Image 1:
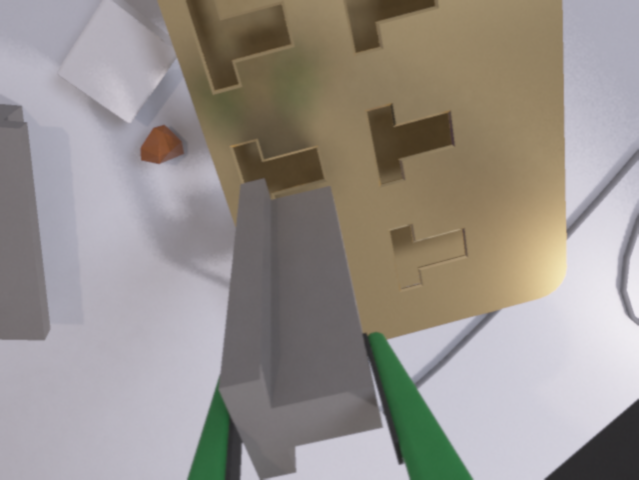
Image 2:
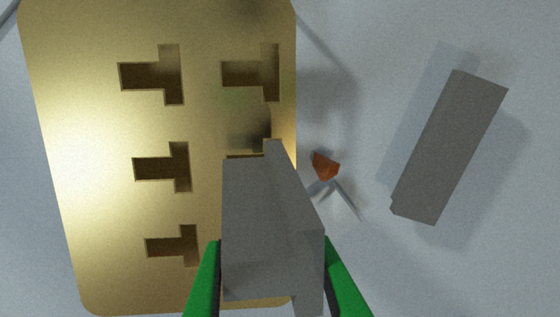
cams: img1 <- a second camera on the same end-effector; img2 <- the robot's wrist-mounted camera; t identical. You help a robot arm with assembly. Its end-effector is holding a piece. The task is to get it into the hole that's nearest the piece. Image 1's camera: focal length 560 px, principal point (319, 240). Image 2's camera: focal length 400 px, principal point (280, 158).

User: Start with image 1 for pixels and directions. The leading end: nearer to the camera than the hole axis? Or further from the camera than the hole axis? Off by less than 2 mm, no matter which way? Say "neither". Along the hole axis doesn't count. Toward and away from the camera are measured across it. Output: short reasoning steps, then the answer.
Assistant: Image 1: leading end at (293, 211), hole at (282, 174)
Image 2: leading end at (252, 169), hole at (254, 165)
Let g be the gap along the axis, d the offset away from image 1's camera, and s the offset to the right in image 1
s ≈ 1.3 mm
In image 1 it looks 14.8 mm out along the axis: 0.36 g + 0.93 d - 0.01 s = 14.8
In image 2 it looks 2.1 mm out along the axis: 0.37 g - 0.93 d - 0.05 s = 2.1
Solving: g = 23.3 mm, d = 6.9 mm
Final answer: Further
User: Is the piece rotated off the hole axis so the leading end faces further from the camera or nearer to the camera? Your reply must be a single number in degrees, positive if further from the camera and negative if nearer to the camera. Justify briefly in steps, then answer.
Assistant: If it were straight, the piece would be seen about 25° from end-on
It's seen about 28° from end-on
Its rear end leans 28 - 25 = 3° further from the camera, so its leading end points nearer to the camera
Final answer: -3
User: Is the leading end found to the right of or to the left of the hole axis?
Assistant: Right
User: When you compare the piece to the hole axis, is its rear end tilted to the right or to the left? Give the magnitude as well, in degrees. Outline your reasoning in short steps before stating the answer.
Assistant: Leading end at (293, 211)
50 mm back along its center line: (298, 286)
If it were straight, that would be at (307, 278)
The difference has a component of 9.8 px to the left
At about 3.2 px/mm, that's 9.8 / 3.2 = 3.1 mm
Its rear end leans asin(3.1 / 50) = 4° that way, so its leading end points to the right
Final answer: Left, 4 degrees
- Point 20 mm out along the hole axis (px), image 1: (286, 192)
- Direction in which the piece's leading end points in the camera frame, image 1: [-0.07, -0.51, 0.86]
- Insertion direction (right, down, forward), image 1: [-0.13, -0.46, 0.88]
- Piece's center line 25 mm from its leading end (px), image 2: (255, 186)
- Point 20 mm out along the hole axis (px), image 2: (254, 178)
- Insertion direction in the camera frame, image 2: [-0.07, -0.35, 0.93]
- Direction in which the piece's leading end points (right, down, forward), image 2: [-0.13, -0.31, 0.94]
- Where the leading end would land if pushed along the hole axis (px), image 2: (252, 155)
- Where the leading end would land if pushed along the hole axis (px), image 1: (288, 188)
